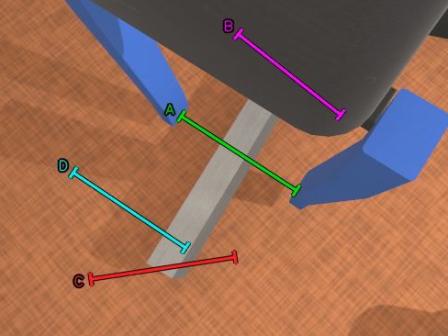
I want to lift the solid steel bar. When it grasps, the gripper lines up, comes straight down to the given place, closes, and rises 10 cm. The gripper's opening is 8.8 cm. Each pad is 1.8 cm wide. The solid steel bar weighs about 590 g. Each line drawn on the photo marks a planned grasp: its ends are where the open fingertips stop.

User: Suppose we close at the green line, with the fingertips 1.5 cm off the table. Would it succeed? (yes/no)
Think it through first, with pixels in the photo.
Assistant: Open fingertips: (181, 116) and (296, 190)
Way in: clear.
The fingers overlap it by 1.7 cm from their tips.
Width at the pads: 1.7 cm
Once gripped, the pads press on it head-on.
Weight: about 590 g
Center of mass: (229, 167), 1.2 cm horizontally from the middle of where it's gripped
The pads can hold that.
Answer: yes
